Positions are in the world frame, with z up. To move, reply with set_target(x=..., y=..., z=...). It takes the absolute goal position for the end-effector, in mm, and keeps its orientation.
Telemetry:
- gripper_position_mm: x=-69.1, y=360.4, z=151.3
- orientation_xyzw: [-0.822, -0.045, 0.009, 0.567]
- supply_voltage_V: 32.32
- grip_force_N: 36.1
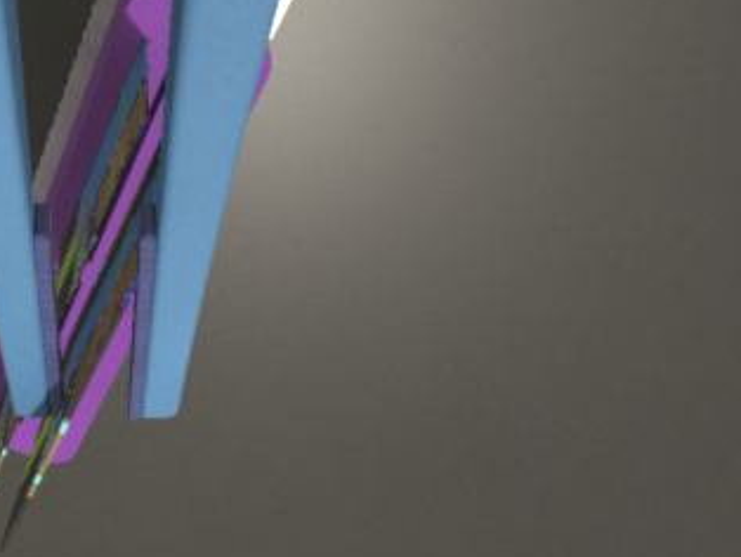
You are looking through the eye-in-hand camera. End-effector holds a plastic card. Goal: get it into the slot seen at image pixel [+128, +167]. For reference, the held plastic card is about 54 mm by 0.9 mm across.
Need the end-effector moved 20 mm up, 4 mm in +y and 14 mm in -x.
set_target(x=-83.1, y=364.4, z=171.3)
